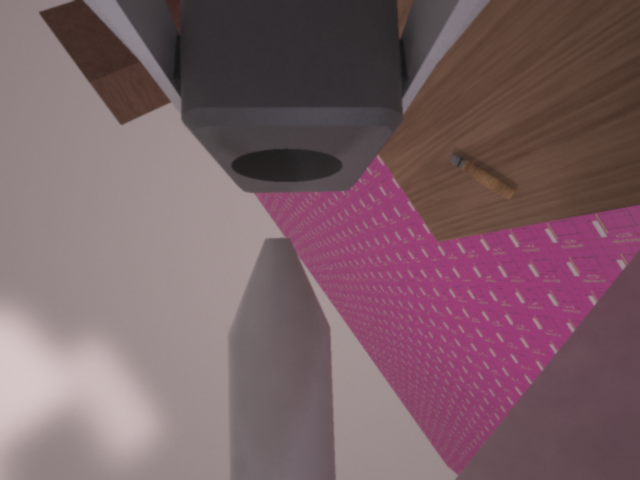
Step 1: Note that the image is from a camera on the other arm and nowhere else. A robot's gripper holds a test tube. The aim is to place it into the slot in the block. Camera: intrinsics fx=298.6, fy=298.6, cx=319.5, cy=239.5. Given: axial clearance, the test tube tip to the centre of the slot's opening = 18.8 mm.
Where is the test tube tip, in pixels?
(277, 238)

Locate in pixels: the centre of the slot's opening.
(288, 168)

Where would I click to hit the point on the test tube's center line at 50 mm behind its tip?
(282, 418)

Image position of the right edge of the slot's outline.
(341, 168)

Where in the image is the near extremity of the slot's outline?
(288, 148)

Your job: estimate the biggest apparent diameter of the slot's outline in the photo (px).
111 px

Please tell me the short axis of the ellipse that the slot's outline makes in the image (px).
33 px

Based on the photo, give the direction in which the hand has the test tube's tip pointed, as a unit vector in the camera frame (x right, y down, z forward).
[-0.03, -1.00, 0.06]

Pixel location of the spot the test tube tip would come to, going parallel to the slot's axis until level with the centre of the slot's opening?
(275, 173)

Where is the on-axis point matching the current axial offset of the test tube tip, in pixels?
(289, 237)

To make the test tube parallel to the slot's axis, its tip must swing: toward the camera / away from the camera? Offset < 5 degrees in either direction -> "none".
none

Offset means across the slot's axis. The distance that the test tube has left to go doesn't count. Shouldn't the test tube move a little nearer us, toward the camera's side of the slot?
Yes

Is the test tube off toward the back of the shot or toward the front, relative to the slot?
Toward the back
